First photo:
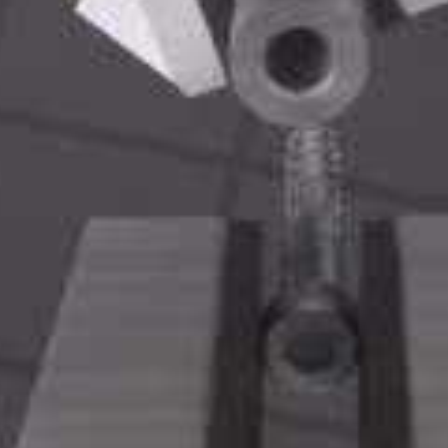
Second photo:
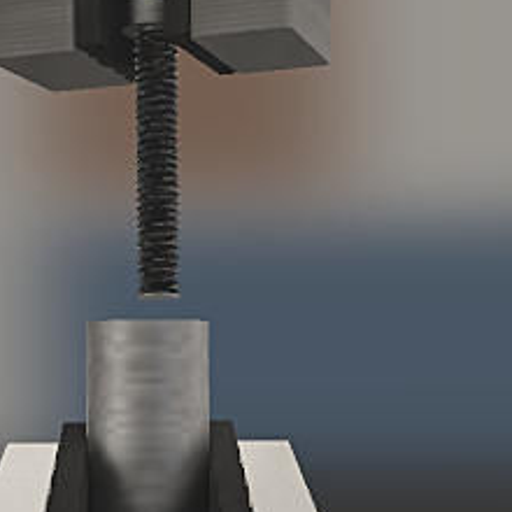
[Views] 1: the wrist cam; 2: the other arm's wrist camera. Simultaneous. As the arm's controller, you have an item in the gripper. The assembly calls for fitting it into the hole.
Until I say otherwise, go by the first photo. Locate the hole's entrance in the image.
(298, 62)
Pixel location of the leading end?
(313, 148)
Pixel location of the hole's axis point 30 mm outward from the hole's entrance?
(292, 274)
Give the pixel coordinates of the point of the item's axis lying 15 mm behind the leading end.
(311, 253)
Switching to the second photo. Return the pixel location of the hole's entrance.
(147, 322)
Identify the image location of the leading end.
(158, 298)
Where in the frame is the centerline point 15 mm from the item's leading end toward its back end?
(157, 129)
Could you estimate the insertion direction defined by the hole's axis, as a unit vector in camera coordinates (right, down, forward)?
[0.01, 1.00, -0.04]
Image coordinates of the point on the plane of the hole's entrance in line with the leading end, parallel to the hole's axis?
(159, 325)
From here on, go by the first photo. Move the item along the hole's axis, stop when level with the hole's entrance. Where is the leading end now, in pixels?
(313, 133)
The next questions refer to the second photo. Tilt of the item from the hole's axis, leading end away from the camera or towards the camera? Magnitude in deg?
0°
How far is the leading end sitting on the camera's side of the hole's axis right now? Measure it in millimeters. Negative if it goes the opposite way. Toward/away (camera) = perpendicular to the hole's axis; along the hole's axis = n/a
-6
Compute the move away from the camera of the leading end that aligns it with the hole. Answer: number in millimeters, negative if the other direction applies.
-6
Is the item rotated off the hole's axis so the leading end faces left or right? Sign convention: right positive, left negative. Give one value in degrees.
0
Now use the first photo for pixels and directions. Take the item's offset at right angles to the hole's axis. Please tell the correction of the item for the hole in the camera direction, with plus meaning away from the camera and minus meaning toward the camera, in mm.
-6 mm
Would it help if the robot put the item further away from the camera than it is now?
No
